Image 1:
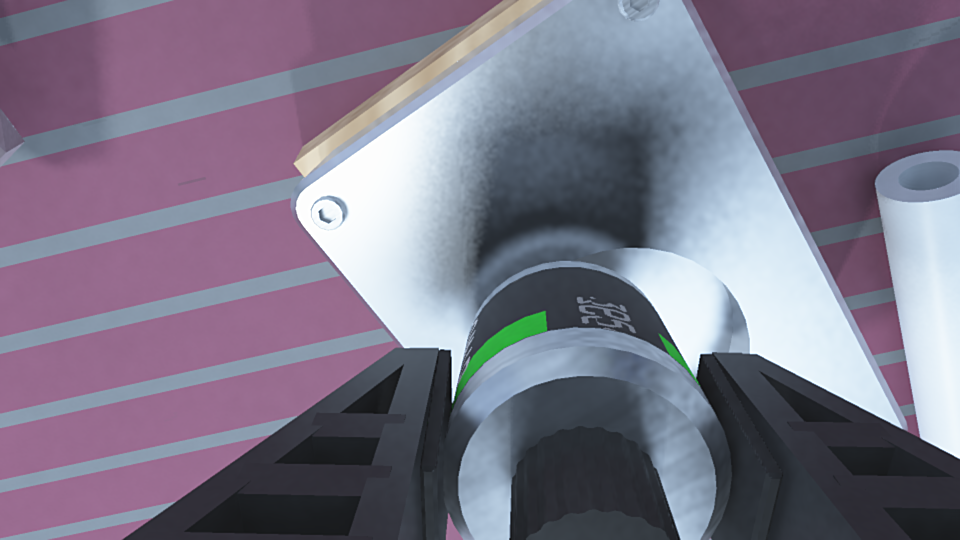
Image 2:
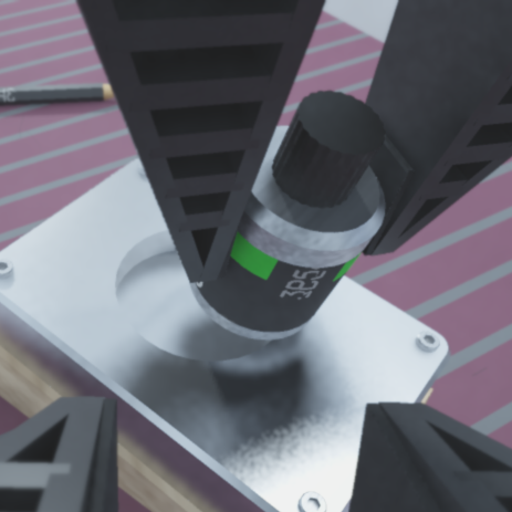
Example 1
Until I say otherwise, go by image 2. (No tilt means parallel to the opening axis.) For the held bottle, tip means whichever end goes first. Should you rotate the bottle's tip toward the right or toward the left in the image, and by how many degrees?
Toward the right, 6°
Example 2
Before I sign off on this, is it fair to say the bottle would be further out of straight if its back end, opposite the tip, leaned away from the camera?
No
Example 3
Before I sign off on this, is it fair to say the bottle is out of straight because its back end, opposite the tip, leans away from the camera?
No
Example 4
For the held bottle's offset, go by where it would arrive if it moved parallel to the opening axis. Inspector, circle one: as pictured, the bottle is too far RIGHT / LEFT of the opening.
Right
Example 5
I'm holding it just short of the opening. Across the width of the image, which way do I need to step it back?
To the left.
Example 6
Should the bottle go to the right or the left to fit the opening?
It should go to the left.
